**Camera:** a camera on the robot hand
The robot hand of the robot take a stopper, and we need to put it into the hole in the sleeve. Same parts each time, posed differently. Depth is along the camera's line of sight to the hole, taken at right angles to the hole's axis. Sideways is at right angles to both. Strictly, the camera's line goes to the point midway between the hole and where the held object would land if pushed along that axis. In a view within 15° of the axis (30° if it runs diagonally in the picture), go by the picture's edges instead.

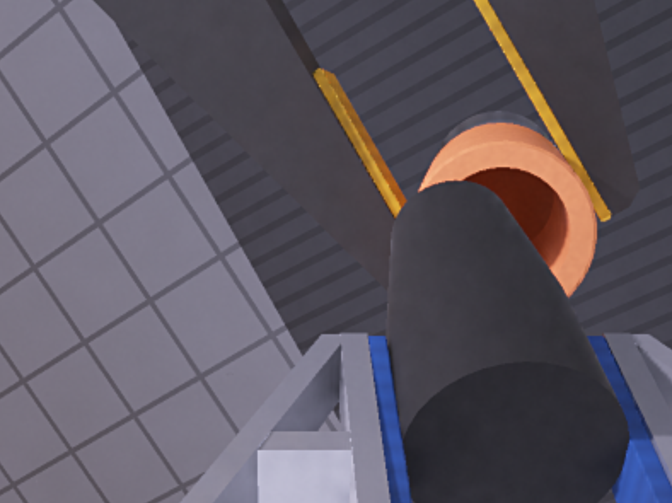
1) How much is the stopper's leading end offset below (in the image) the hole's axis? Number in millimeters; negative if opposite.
-3.4
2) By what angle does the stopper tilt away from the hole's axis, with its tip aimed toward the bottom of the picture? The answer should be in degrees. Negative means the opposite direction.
-19
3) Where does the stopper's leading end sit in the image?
[451, 235]
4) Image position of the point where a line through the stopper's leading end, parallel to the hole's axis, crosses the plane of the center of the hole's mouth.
[456, 205]
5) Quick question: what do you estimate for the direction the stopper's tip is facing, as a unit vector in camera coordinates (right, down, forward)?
[0.00, -0.57, 0.82]

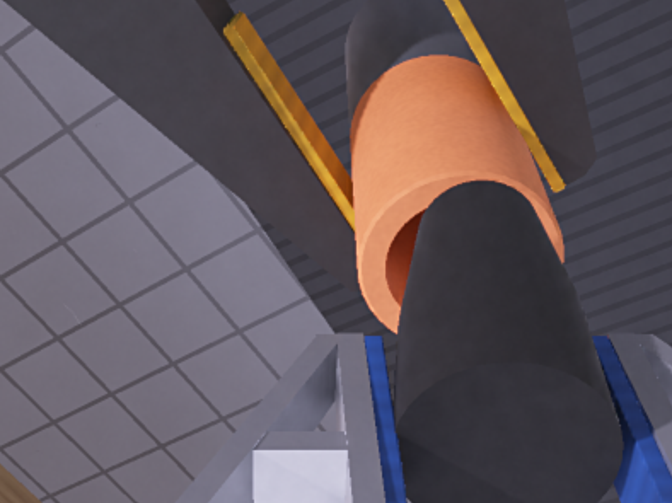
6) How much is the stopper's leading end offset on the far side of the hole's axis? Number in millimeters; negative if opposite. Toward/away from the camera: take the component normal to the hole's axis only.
-6.7
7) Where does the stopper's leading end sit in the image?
[478, 234]
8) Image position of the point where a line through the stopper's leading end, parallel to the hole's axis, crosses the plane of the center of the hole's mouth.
[471, 206]
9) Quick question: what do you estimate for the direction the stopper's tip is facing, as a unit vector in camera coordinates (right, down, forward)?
[0.10, -0.57, 0.82]

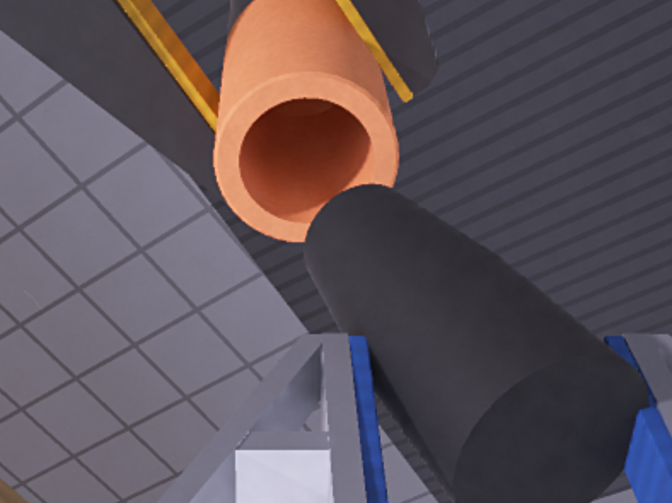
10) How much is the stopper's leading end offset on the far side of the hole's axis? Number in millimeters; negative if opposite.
-2.8
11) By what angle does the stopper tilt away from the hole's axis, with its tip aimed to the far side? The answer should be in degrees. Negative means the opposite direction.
-3
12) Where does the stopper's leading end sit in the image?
[359, 239]
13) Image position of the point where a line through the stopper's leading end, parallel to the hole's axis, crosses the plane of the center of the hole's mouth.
[345, 135]
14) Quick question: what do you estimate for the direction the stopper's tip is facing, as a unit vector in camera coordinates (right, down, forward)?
[-0.36, -0.54, 0.76]

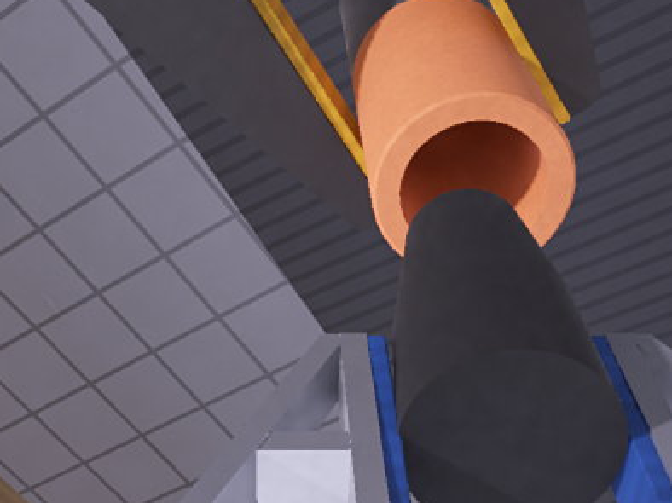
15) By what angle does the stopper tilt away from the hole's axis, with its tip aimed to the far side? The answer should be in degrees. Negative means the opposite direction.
4
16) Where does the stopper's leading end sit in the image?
[464, 243]
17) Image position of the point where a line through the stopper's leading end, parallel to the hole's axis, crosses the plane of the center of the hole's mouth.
[449, 192]
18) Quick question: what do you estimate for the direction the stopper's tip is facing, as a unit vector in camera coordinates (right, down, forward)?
[0.05, -0.53, 0.85]

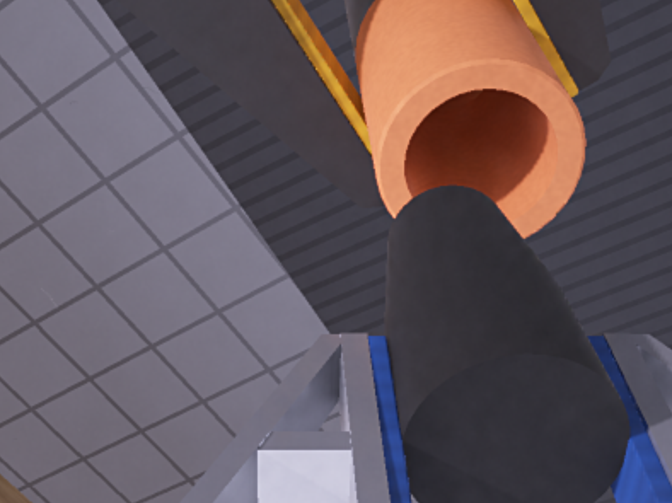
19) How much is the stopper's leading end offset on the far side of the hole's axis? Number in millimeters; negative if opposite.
1.8
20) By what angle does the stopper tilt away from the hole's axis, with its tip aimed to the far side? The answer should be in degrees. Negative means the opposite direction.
1
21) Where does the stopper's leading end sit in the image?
[447, 240]
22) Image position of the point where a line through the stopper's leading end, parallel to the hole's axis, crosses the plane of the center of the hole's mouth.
[434, 194]
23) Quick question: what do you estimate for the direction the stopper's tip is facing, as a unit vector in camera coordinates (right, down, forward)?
[-0.01, -0.54, 0.84]

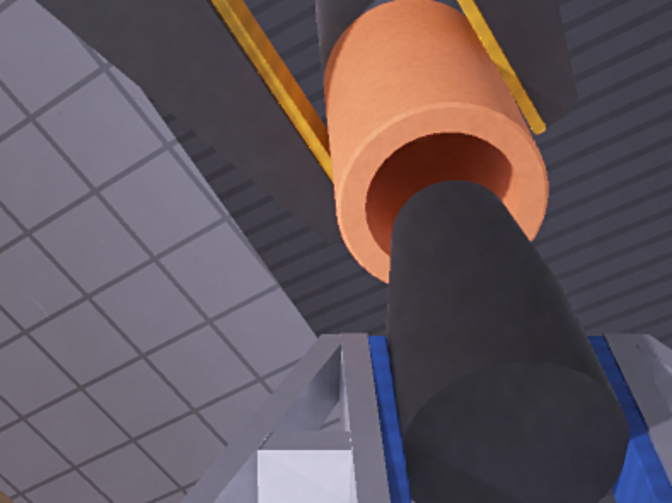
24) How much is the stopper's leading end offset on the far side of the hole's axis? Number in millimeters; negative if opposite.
0.0
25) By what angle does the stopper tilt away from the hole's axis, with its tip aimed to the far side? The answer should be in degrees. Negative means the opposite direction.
0
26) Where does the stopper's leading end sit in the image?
[451, 235]
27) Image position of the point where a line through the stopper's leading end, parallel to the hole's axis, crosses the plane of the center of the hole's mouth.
[442, 204]
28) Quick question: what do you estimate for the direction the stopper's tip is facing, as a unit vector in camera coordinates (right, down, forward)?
[0.00, -0.57, 0.82]

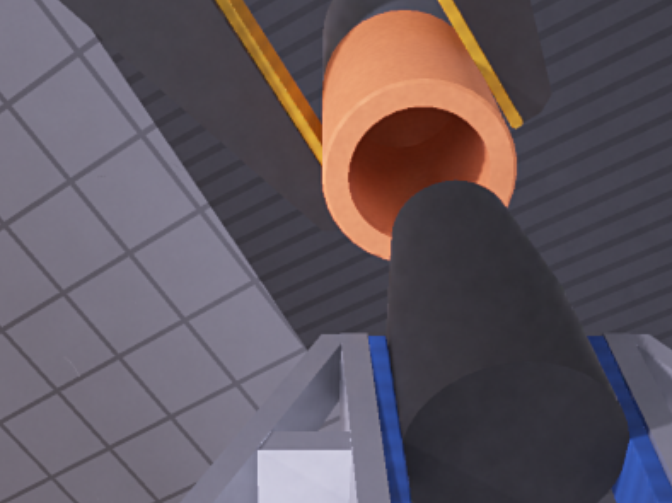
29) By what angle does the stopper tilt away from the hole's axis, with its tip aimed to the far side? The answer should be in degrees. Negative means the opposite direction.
-6
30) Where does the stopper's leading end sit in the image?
[451, 235]
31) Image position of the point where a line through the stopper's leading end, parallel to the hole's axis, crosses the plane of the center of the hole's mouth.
[435, 173]
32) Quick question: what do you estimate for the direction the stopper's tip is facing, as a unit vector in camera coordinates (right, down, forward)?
[0.00, -0.57, 0.82]
